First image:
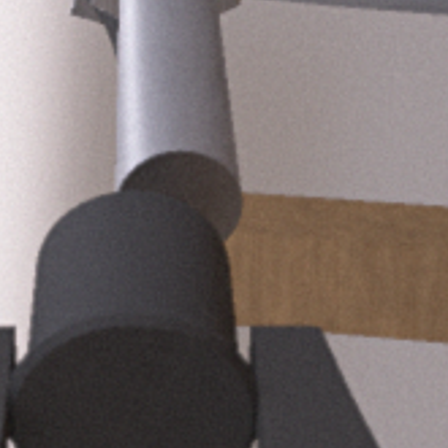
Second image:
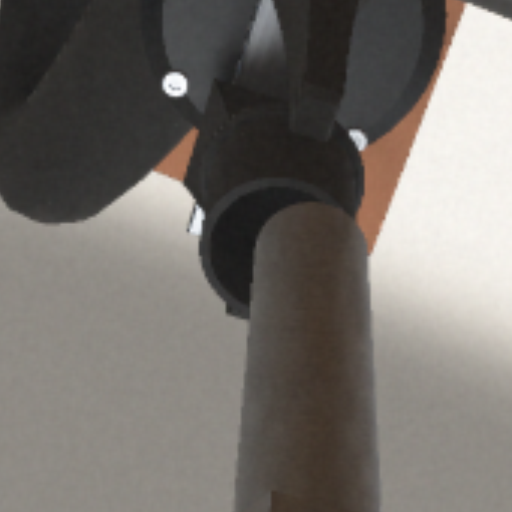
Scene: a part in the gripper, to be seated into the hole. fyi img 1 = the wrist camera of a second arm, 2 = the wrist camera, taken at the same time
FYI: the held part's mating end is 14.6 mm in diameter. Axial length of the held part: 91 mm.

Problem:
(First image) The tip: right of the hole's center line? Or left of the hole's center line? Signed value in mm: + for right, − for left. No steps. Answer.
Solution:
5.3
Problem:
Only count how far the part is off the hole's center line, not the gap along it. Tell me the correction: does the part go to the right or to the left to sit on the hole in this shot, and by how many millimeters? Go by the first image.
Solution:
To the left, 5.3 millimeters
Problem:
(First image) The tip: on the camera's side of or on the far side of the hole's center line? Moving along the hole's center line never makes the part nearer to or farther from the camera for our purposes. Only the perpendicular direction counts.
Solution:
Camera's side
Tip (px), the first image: (179,206)
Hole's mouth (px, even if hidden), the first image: (133,274)
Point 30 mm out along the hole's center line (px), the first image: (133,144)
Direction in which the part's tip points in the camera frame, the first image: [0.00, 0.53, -0.85]
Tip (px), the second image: (311,254)
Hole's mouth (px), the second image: (278,251)
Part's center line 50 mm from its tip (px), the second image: (308,464)
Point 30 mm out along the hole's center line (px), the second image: (272,359)
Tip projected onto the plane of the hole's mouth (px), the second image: (312,224)
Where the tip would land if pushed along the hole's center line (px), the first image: (181,250)
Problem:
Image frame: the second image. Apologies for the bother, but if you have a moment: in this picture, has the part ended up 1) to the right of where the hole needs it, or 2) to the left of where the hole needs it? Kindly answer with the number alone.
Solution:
1
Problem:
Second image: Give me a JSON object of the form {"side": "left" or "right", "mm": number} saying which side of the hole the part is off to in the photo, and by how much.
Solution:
{"side": "right", "mm": 4.4}
